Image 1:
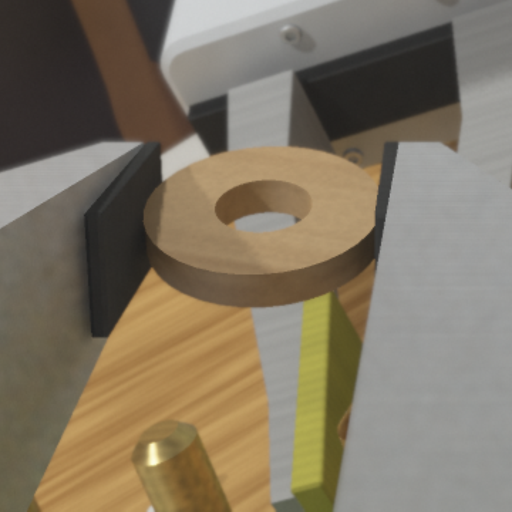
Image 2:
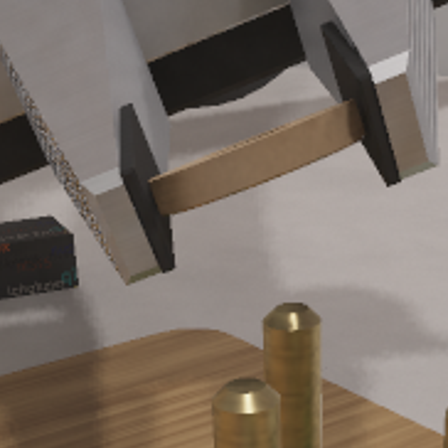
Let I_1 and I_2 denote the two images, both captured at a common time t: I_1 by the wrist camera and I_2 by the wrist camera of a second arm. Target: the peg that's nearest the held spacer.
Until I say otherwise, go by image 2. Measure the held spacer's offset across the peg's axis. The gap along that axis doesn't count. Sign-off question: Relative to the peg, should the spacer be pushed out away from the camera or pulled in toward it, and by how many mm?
In toward the camera, 3 mm
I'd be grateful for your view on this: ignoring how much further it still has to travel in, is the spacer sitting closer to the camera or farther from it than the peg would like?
farther
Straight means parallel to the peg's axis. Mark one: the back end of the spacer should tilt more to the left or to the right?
right
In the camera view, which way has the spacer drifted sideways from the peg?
To the right
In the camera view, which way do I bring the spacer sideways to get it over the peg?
To the left
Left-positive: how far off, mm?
-3 mm
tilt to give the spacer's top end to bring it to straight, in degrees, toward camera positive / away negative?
+10°
